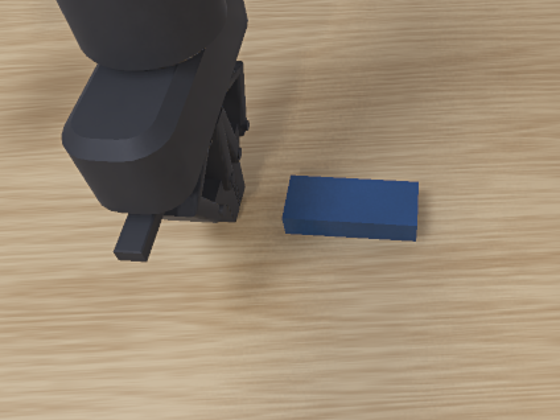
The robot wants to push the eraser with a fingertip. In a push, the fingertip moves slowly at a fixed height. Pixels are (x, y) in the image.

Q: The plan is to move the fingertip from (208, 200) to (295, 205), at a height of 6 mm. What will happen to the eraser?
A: It slides along with almost no turn.
